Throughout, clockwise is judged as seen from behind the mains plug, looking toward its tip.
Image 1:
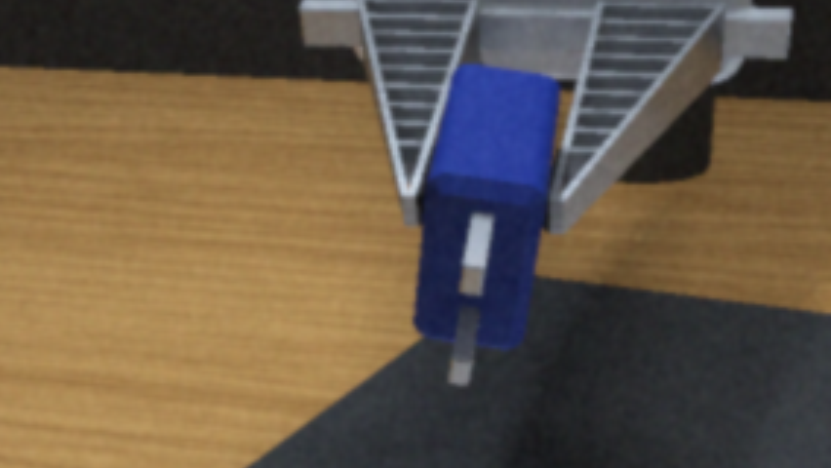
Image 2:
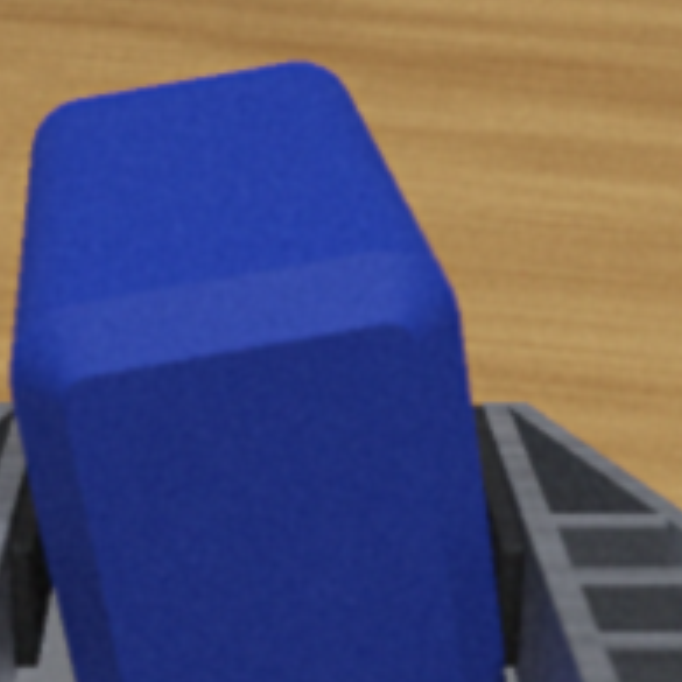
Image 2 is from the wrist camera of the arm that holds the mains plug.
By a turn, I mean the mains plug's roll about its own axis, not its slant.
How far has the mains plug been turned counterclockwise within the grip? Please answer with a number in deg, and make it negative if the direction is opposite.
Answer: 9
